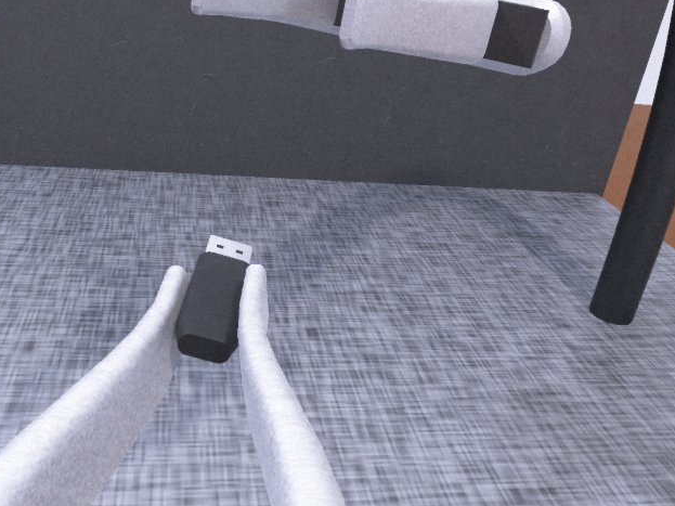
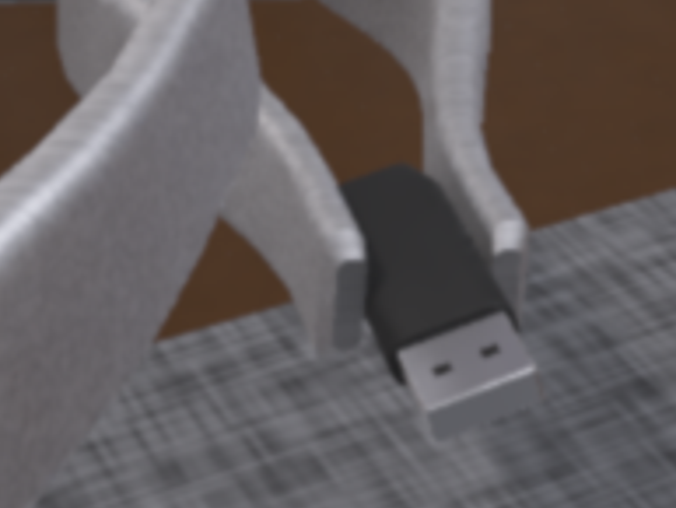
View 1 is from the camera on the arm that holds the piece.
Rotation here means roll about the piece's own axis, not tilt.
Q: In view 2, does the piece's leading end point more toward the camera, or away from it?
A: toward

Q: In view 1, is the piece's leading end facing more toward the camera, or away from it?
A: away

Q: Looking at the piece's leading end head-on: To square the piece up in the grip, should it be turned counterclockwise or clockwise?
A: clockwise
